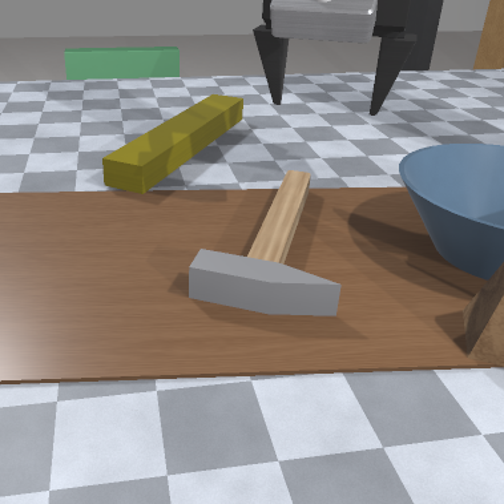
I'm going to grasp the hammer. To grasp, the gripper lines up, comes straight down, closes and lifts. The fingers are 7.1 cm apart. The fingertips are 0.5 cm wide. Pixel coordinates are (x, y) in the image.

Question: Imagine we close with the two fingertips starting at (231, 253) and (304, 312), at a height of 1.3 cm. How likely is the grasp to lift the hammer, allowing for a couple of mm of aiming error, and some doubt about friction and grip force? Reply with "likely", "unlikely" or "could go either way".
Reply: could go either way
